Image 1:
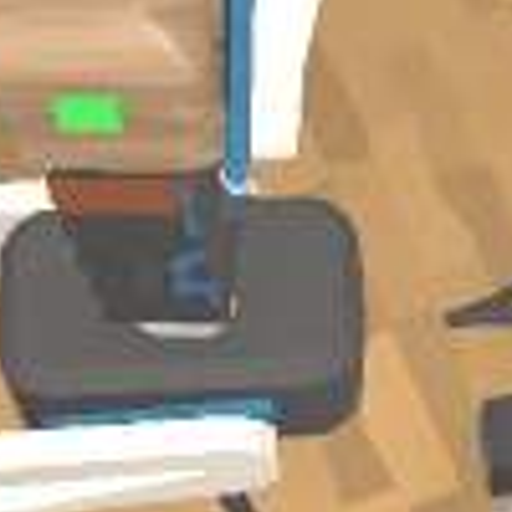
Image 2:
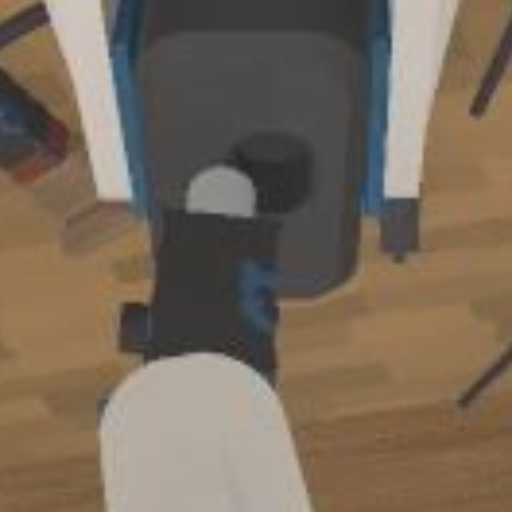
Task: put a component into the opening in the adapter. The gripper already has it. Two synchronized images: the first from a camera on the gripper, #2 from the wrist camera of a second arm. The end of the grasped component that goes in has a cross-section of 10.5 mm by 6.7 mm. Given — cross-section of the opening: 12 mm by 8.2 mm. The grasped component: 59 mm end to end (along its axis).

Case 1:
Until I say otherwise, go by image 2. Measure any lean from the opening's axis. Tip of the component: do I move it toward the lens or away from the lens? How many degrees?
Toward the lens, 5°

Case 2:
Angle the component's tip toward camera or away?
toward

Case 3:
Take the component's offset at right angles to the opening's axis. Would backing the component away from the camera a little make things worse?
Yes

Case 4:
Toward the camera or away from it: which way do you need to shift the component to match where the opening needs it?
Toward

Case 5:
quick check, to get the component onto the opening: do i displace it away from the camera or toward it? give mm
toward the camera, 3.6 mm

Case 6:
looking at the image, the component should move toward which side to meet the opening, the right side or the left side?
the right side

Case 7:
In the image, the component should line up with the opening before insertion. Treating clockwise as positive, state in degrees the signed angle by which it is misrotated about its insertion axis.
+8°

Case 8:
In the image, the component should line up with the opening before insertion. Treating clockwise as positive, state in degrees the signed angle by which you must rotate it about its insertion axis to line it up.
-8°

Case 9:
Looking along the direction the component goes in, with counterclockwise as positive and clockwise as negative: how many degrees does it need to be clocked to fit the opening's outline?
8°

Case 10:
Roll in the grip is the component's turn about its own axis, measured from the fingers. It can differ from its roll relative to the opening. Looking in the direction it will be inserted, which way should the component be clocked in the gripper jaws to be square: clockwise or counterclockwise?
Counterclockwise

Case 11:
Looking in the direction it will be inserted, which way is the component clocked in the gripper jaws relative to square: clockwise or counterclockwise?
Clockwise
